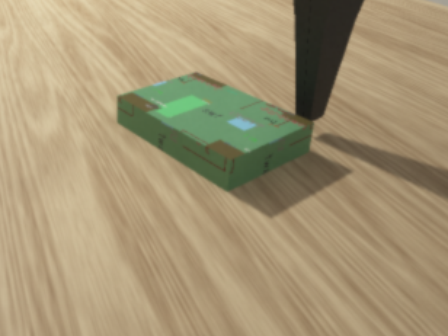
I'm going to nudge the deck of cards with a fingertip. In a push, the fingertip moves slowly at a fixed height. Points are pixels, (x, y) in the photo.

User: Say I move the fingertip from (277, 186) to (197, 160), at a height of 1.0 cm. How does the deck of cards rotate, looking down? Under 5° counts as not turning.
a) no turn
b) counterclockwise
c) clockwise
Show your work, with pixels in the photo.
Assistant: In the photo, it goes mostly left.
The center of mass is at (209, 122).
The push's line passes below the center of mass.
Pushing left, below the center of mass, turns it clockwise.
Answer: c
